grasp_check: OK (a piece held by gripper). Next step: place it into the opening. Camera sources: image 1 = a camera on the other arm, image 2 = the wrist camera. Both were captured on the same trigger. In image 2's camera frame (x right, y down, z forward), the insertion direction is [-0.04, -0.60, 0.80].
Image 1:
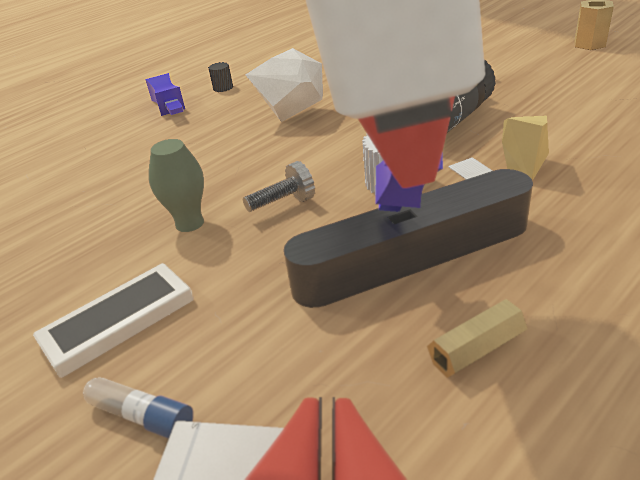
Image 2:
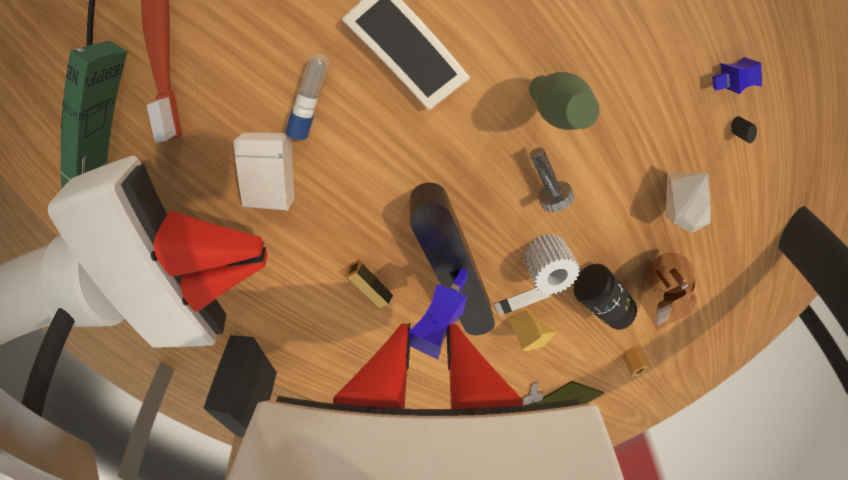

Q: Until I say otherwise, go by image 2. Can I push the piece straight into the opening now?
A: Not yet. Tilt the piece's back end 32° right and 4° closer to the camera, pivoting on its tip. Turn it 25° counterclockwise, as seen from its back end. Shift the piece 4.1 mm left and 4.2 mm farther from the camera. Then slide it straight in.
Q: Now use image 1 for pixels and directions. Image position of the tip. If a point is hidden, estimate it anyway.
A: (388, 207)
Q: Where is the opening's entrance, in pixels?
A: (402, 216)
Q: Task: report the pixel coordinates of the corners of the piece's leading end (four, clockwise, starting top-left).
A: (379, 203), (397, 204), (397, 211), (379, 210)
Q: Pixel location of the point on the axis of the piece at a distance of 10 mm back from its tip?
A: (393, 196)
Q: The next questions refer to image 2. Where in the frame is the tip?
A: (464, 273)
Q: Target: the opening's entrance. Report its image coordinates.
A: (457, 277)
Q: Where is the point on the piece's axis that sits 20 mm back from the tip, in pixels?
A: (448, 302)
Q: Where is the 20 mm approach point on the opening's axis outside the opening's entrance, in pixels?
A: (461, 304)
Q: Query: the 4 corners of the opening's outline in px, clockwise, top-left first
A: (450, 272), (458, 269), (464, 281), (455, 284)
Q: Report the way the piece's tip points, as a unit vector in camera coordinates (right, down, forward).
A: [0.46, -0.66, 0.59]
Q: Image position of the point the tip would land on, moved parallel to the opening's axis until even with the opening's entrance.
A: (463, 270)
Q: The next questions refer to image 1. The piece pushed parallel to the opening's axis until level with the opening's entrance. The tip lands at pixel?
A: (388, 213)
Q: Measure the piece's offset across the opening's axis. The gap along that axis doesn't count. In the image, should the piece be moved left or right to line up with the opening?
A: Right
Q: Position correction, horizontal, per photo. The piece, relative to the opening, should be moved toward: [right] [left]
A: Right
